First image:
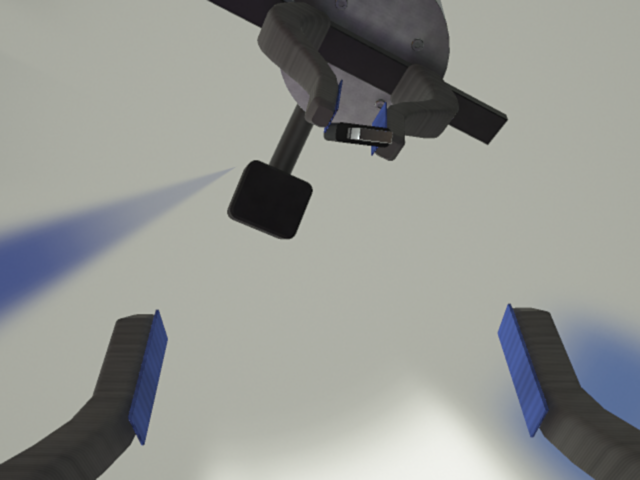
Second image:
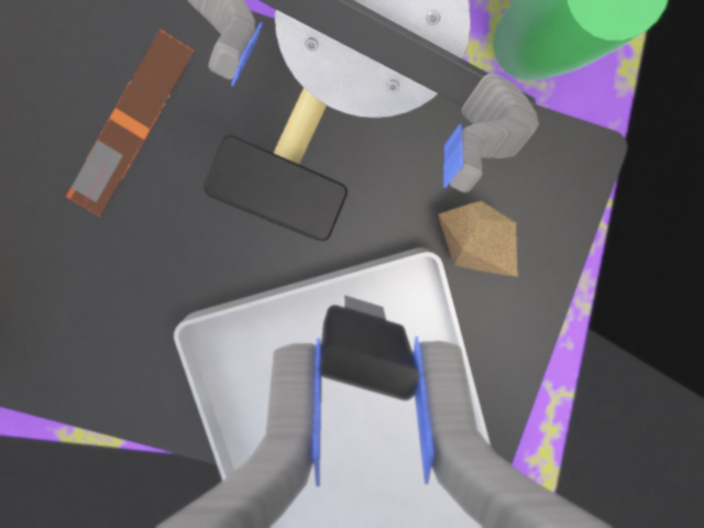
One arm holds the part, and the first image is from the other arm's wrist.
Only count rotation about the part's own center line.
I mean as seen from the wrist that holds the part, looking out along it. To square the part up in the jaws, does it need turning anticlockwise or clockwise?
anticlockwise

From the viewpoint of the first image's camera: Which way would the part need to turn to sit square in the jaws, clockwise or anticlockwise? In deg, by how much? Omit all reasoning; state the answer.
clockwise, 18°

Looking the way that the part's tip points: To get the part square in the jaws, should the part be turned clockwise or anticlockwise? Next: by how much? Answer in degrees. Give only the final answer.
anticlockwise, 18°

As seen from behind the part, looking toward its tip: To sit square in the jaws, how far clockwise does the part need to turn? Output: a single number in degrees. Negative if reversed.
-18
